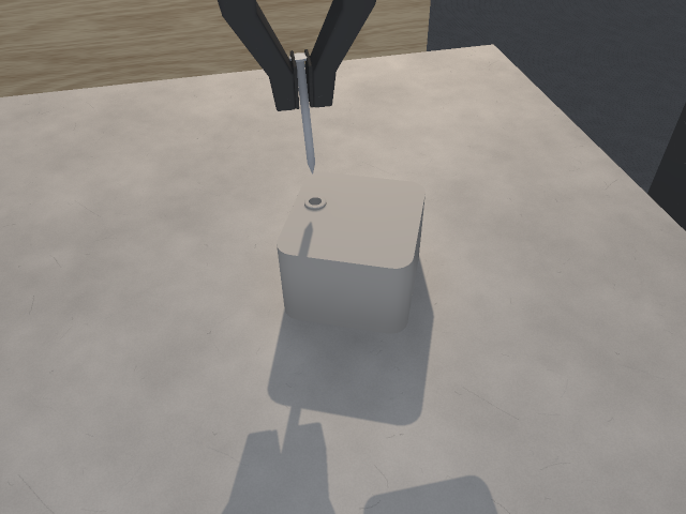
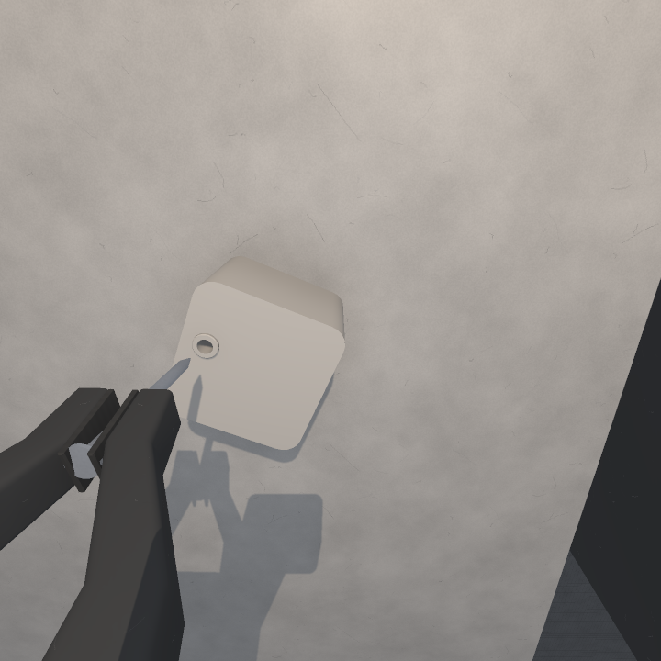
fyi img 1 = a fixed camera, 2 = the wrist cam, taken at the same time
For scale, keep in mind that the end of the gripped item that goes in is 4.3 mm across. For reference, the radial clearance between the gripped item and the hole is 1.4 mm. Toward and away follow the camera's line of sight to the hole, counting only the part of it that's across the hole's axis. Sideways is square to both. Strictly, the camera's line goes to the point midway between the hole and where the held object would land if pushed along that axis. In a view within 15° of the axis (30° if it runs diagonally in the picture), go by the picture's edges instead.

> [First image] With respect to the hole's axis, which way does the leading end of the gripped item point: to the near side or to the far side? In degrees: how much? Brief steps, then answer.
Leading end at (312, 173)
50 mm back along its center line: (302, 82)
If it were straight, that would be at (307, 85)
The difference has a component of 3.9 px to the far side
At about 0.95 px/mm, that's 3.9 / 0.95 = 4.1 mm
Its tail end leans asin(4.1 / 50) = 5° that way, so its leading end points to the near side
=> Near side, 5°
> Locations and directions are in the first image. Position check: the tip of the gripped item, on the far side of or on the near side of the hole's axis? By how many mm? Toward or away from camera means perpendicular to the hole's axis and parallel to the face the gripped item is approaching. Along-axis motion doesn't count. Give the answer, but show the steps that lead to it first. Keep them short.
The first image: leading end at (312, 173), hole at (315, 201)
The second image: leading end at (190, 358), hole at (204, 346)
Let g be the gap along the axis, d the offset away from the first image's camera, and s the offset to the right in the first image
s ≈ -0.6 mm
In the first image it looks 14.8 mm out along the axis: 0.8 g + 0.6 d = 14.8
In the second image it looks 7.0 mm out along the axis: 0.54 g - 0.72 d - 0.44 s = 7.0
Solving: g = 16.3 mm, d = 2.9 mm
=> Far side, 2.9 mm
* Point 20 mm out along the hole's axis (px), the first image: (313, 170)
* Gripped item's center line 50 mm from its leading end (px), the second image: (113, 431)
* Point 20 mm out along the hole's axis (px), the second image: (188, 369)
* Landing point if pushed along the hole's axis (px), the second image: (203, 340)
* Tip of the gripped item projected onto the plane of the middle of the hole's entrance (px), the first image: (314, 198)
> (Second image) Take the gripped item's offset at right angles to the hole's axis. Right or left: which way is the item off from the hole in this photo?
It's off to the left.
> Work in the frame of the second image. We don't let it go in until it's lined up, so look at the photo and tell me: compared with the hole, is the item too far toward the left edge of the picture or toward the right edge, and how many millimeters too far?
Toward the left edge, 2.0 mm
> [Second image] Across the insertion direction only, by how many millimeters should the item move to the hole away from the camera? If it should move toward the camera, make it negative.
+2.1 mm
